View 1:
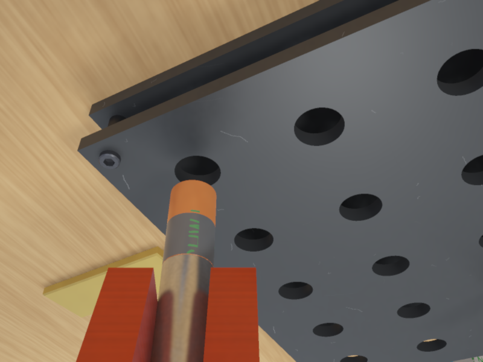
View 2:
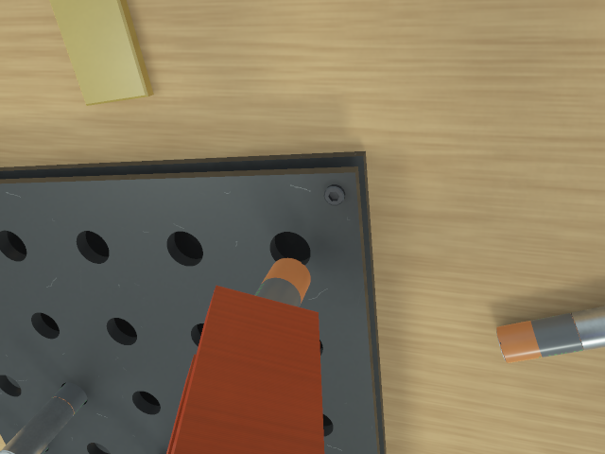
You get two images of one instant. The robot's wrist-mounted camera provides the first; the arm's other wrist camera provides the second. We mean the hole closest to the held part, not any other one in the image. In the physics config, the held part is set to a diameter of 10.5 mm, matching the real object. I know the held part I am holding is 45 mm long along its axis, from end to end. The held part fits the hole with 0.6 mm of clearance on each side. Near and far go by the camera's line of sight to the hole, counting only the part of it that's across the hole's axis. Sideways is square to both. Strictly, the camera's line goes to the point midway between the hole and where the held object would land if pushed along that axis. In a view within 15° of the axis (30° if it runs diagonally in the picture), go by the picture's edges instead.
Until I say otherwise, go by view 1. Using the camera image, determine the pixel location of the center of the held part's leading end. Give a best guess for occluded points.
(193, 194)
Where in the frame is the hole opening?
(197, 172)
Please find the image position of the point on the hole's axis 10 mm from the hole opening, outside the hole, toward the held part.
(195, 202)
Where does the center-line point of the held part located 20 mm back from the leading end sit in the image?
(187, 267)
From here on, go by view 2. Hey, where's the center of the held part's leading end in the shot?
(290, 275)
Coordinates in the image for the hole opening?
(290, 250)
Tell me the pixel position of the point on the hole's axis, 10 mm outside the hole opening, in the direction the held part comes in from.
(279, 269)
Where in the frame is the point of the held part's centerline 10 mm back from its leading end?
(279, 297)
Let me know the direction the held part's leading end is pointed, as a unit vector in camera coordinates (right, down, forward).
[0.26, -0.43, 0.86]
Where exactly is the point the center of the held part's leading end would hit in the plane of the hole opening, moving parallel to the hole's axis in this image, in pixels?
(301, 255)
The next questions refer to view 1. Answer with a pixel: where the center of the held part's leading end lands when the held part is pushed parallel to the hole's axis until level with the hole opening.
(196, 162)
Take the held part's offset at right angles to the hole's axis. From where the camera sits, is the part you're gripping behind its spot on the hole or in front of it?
In front
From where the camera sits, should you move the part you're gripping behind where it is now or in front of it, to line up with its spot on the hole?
Behind
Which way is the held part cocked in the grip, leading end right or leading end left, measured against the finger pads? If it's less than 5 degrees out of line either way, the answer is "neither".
neither
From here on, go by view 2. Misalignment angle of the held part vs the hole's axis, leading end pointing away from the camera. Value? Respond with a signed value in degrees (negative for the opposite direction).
0
